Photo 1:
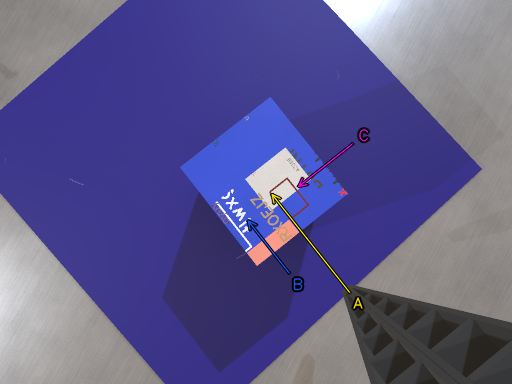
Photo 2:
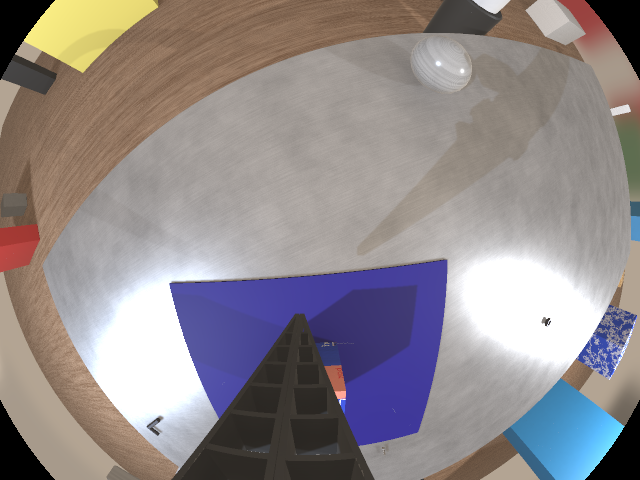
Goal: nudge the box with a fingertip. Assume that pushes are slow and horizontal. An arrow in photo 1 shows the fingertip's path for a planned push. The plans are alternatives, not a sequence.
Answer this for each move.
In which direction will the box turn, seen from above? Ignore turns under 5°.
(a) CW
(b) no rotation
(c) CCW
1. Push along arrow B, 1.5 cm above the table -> a
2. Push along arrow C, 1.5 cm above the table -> a
